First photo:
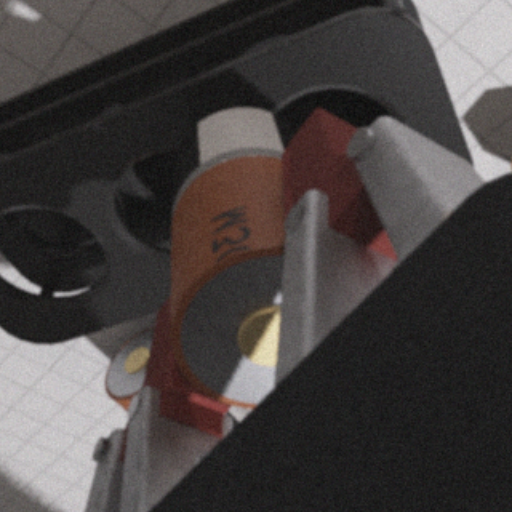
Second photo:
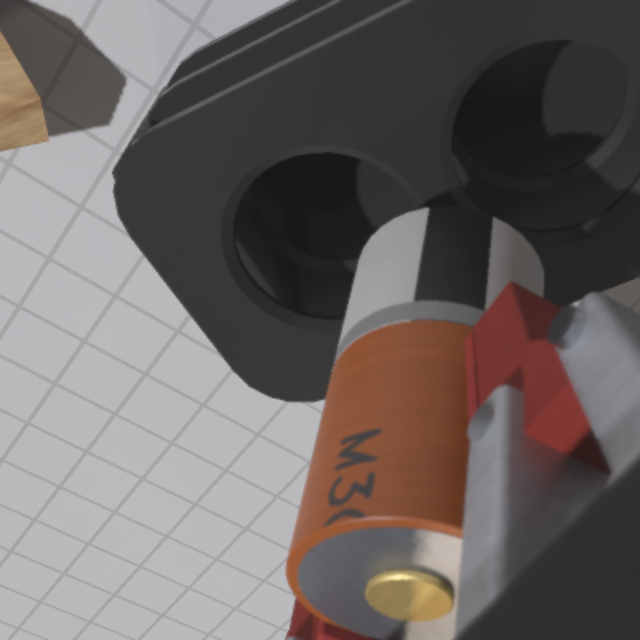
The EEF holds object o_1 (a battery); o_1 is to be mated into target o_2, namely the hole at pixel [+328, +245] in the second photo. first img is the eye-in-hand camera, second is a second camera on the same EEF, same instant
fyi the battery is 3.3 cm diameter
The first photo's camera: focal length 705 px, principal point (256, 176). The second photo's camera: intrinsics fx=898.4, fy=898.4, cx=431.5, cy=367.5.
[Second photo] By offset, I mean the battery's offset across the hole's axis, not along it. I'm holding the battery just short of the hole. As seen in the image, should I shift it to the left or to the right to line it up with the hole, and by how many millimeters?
To the left, 22.2 mm
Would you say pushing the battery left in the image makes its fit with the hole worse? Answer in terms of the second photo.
No
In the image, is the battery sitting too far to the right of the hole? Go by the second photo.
Yes
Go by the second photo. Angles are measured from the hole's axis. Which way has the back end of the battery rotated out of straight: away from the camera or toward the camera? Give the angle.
Away from the camera, 10°
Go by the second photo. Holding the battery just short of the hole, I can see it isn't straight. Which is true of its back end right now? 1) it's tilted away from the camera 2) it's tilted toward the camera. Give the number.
1
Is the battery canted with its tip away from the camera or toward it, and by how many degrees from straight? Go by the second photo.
Tip toward the camera, 10°
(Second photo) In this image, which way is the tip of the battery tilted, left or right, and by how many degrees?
Right, 6 degrees
